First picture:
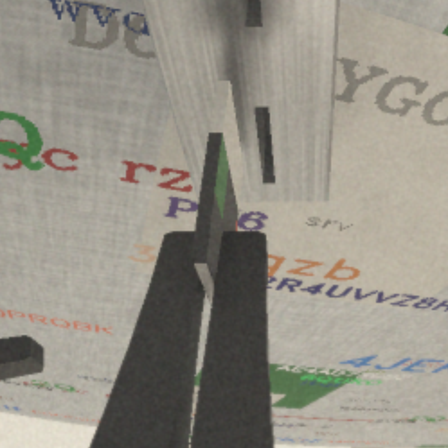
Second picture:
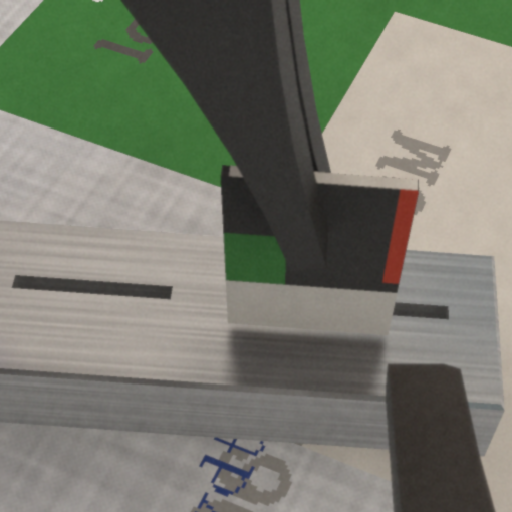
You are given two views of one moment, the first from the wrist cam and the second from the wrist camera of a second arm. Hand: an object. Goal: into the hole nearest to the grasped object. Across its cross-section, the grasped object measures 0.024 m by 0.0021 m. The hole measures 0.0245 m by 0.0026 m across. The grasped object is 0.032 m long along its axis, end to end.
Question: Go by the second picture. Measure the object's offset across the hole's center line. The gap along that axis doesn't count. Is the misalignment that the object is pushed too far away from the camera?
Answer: No
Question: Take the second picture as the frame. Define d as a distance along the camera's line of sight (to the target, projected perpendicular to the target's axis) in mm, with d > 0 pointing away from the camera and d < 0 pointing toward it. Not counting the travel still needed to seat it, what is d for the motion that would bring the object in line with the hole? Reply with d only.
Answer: 6.0
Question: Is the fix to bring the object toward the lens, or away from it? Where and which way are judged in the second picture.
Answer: Away from the lens, 6.0 mm.
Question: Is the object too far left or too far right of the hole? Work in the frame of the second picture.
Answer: left
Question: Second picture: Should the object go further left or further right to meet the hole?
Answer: right
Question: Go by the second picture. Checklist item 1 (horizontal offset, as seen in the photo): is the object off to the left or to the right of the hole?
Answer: Left
